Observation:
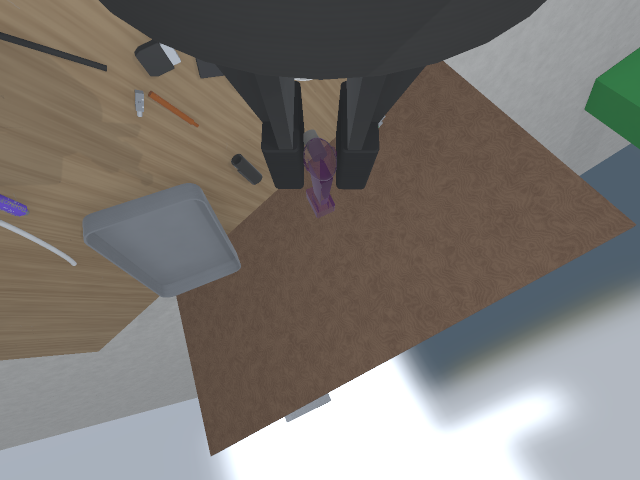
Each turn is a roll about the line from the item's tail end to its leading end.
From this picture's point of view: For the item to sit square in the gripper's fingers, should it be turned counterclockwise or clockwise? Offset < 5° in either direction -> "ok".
clockwise

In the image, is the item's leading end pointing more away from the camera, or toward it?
away

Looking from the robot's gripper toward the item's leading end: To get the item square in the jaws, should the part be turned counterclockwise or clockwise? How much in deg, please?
25.6° clockwise

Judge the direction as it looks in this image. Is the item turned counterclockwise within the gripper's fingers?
yes
